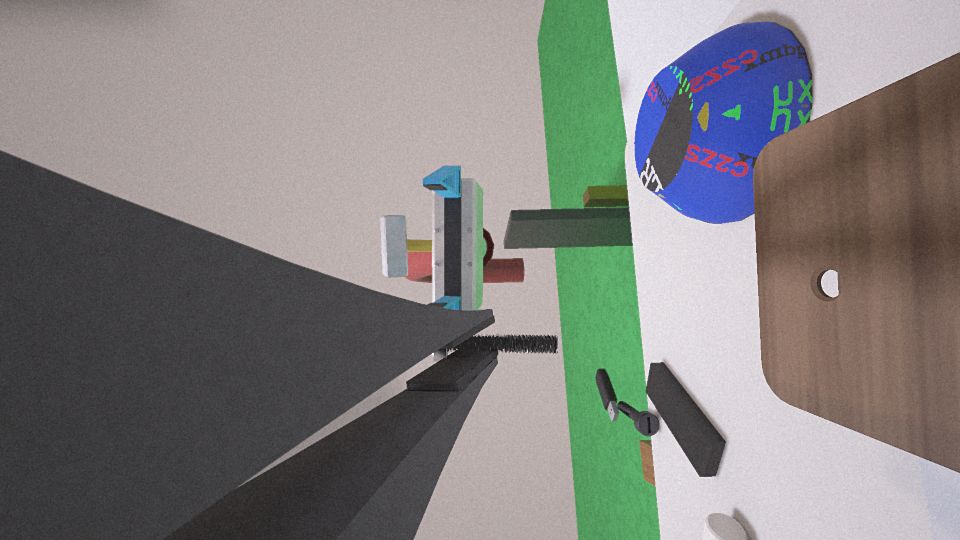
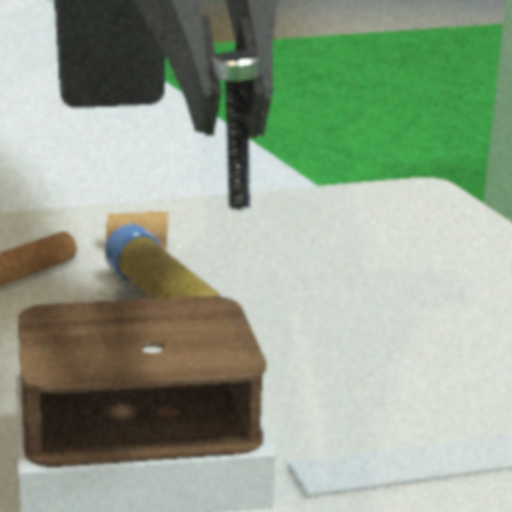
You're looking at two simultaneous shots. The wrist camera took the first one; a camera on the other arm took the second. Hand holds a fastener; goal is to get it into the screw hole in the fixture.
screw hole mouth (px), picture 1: (825, 283)
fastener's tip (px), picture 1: (556, 344)
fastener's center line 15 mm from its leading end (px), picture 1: (507, 343)
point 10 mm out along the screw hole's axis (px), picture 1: (782, 285)
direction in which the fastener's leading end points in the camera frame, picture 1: [1.00, 0.03, 0.02]
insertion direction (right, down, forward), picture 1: [1.00, -0.03, 0.03]
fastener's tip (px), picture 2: (239, 206)
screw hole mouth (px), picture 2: (152, 346)
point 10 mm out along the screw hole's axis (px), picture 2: (152, 314)
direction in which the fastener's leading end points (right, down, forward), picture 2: [0.04, 0.92, 0.40]
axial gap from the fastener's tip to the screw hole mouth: 53.6 mm
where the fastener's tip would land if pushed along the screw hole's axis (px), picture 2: (233, 399)
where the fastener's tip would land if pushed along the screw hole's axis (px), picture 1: (728, 338)
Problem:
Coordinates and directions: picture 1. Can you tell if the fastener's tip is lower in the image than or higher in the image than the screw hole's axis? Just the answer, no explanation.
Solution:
lower
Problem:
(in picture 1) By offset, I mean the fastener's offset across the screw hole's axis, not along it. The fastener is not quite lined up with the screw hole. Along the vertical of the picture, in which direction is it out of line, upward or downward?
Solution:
Downward
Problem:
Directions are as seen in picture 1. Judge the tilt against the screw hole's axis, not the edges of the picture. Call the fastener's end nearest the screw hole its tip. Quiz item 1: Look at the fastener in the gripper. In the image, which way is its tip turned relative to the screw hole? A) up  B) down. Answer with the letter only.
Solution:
B
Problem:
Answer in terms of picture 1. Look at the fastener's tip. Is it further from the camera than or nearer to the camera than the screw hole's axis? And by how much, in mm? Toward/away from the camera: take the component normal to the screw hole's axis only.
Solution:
further, 35.5 mm
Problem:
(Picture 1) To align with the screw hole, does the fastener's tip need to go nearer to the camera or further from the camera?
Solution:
nearer
